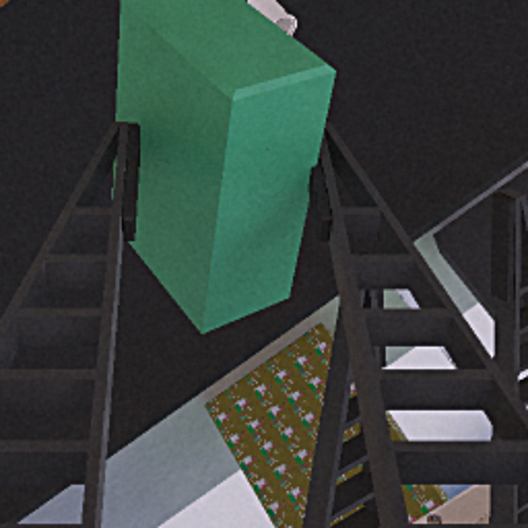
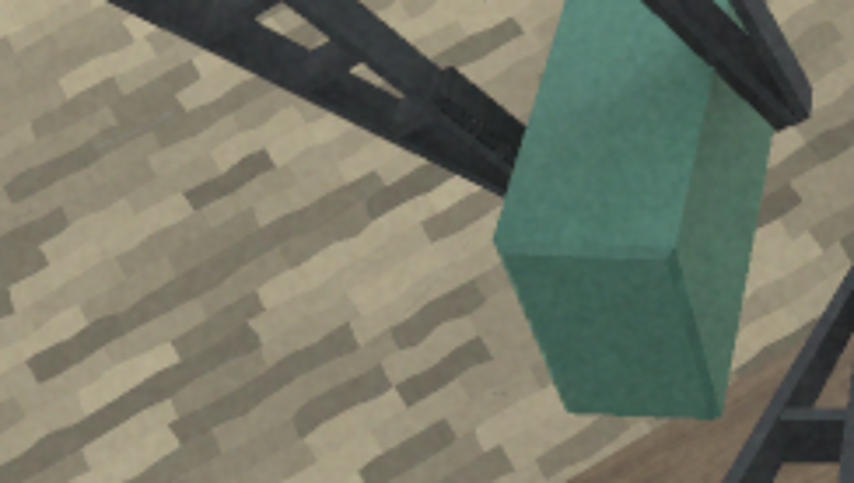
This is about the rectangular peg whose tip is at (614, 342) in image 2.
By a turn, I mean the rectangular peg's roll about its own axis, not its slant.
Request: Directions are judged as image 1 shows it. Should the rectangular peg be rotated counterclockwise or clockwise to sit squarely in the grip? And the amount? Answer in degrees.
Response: Clockwise, 31.5°
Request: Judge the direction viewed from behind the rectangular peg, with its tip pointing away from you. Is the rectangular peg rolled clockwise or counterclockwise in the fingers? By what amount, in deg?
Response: Counterclockwise, 31.5°
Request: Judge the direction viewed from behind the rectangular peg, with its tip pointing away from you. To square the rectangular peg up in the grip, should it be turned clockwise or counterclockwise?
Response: Clockwise
